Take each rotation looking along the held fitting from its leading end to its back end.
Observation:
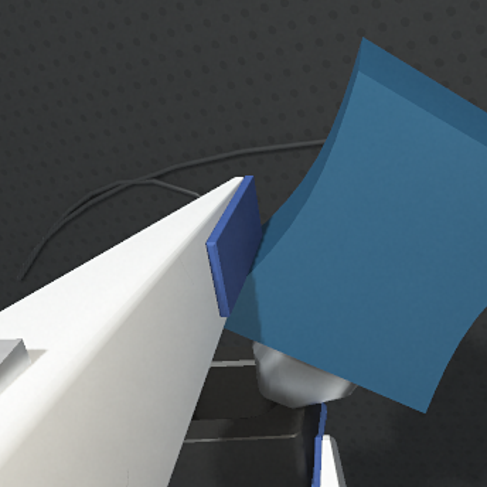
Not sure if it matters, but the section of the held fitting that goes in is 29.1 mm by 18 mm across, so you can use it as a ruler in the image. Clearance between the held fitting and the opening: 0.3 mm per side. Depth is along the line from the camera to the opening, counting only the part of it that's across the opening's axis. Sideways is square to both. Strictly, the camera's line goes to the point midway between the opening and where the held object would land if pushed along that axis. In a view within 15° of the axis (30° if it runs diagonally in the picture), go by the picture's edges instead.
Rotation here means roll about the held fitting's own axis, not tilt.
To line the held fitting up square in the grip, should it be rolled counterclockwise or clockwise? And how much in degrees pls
3.2° counterclockwise
